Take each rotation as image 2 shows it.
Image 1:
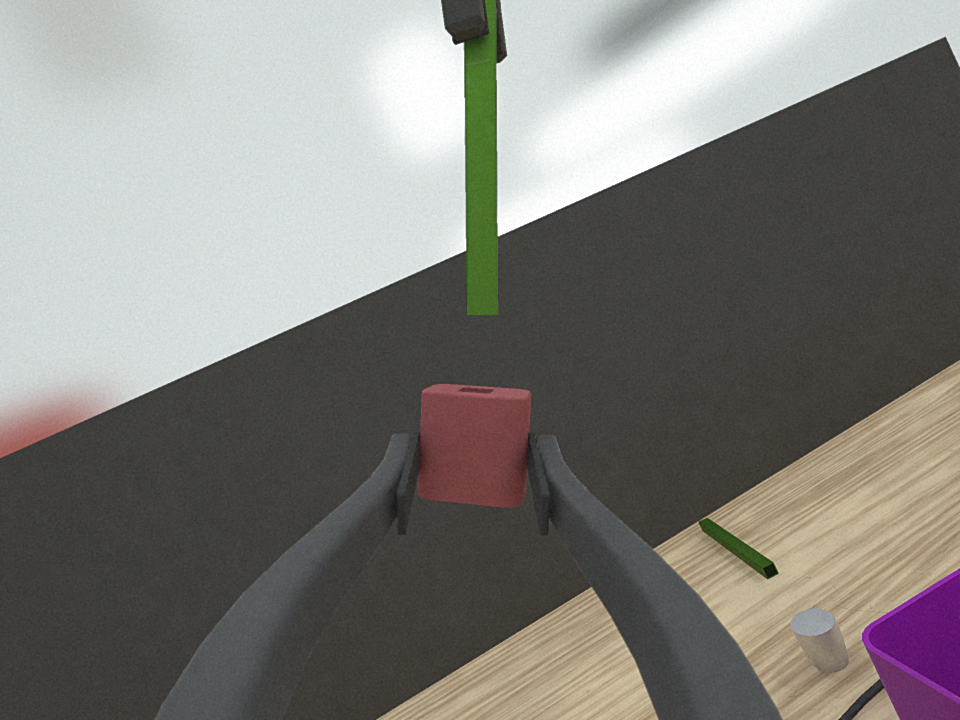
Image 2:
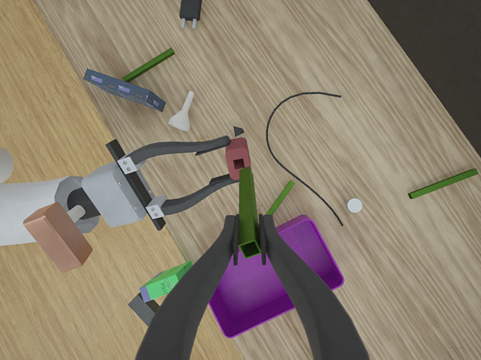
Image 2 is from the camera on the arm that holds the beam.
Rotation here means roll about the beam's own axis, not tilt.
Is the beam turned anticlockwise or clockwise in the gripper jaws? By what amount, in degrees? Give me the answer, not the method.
22 degrees anticlockwise
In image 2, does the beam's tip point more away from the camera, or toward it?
away
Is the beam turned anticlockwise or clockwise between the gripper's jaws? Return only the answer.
anticlockwise
